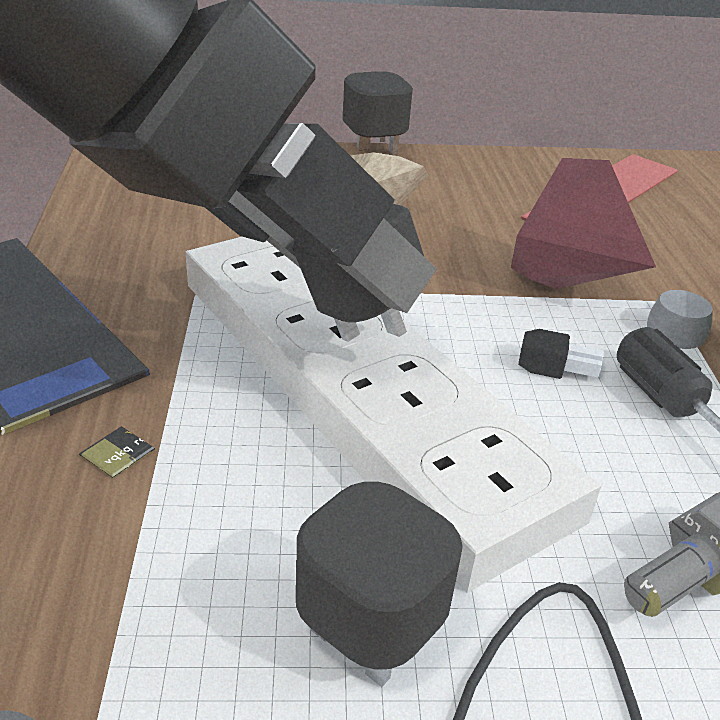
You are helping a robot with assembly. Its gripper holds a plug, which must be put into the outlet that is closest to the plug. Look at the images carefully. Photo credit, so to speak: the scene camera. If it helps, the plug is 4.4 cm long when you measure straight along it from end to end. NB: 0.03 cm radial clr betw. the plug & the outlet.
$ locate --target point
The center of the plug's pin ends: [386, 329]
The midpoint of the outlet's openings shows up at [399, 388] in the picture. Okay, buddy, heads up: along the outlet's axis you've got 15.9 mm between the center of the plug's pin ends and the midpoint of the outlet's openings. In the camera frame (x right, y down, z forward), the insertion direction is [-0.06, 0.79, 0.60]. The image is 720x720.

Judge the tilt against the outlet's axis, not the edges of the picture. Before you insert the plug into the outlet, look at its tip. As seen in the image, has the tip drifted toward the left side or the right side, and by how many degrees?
The right side, 23 degrees
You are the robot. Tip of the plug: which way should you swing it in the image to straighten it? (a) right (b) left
b
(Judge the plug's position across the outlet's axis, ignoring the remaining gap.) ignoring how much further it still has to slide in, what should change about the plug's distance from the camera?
make it closer
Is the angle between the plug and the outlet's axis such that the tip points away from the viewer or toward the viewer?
Toward
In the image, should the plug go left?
No
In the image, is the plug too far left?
Yes
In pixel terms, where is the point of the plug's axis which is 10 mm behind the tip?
[378, 306]
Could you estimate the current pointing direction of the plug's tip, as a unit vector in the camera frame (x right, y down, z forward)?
[0.33, 0.84, 0.44]
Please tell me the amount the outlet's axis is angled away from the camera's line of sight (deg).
51°
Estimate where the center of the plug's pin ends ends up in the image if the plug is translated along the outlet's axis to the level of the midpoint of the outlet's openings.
[383, 361]
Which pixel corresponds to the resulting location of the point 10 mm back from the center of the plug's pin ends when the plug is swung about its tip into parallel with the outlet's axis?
[388, 307]
